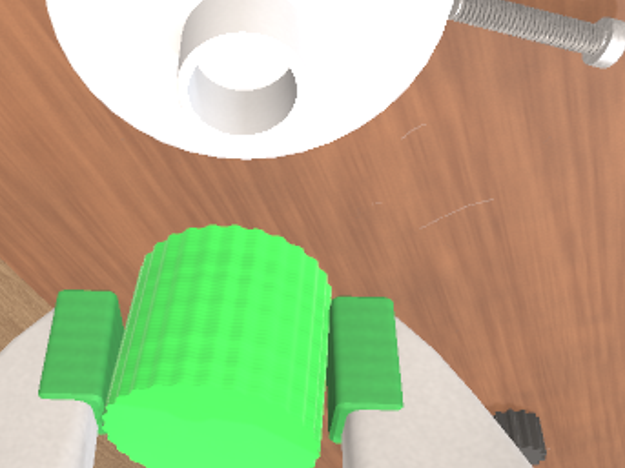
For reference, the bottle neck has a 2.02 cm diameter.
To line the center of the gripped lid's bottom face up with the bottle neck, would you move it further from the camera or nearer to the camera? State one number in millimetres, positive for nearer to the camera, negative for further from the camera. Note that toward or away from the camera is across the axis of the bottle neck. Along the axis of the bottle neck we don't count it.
+9.9
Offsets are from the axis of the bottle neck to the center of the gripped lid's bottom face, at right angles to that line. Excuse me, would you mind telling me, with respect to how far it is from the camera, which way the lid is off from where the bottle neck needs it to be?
Too far from the camera
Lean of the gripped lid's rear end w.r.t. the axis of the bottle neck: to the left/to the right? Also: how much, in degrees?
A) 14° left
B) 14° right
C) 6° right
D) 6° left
D
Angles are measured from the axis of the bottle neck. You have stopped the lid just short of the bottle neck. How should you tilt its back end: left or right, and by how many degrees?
Right, 6°
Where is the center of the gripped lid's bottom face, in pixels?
(234, 291)
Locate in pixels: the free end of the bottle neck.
(242, 93)
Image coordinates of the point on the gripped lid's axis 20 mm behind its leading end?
(213, 415)
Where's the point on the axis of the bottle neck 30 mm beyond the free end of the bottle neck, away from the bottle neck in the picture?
(236, 244)
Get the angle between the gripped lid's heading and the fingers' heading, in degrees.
6°
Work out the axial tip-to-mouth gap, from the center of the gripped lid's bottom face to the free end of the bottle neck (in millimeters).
30.2 mm
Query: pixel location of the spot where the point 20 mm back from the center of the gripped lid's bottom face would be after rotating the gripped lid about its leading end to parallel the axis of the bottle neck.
(229, 417)
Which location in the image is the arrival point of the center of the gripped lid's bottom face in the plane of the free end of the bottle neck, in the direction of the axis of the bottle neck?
(240, 143)
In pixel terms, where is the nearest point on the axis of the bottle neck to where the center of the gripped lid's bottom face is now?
(236, 245)
